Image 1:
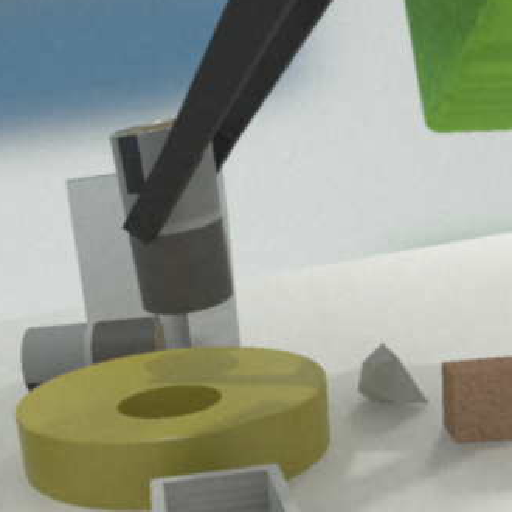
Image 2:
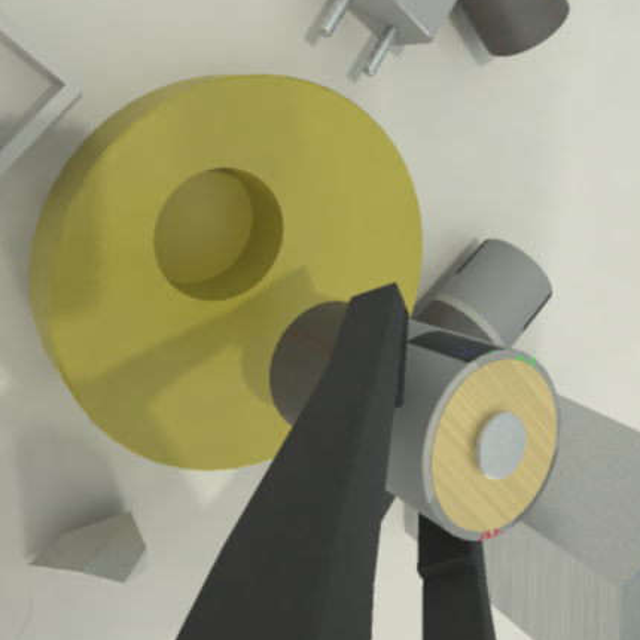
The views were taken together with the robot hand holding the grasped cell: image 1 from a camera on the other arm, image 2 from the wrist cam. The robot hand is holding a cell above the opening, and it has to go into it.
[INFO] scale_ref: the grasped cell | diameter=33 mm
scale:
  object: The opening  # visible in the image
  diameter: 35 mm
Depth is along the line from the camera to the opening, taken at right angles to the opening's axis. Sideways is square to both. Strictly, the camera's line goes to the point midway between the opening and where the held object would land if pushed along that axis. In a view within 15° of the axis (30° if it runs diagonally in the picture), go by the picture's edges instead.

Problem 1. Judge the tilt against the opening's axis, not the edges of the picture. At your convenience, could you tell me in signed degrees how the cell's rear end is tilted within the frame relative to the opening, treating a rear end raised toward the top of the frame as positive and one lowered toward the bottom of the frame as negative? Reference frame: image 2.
+4°
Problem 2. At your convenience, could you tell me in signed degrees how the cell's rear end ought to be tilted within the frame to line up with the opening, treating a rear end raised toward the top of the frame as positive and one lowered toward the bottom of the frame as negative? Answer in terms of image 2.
-4°
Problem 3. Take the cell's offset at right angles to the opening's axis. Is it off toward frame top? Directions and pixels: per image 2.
No
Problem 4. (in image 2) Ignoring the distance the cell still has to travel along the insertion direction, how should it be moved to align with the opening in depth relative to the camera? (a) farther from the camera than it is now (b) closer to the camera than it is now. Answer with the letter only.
b
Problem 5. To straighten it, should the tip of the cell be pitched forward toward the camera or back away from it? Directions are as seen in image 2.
The tip should be pitched forward toward the camera.
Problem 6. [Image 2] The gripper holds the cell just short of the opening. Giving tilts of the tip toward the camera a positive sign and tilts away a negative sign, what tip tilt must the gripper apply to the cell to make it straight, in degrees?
+7°
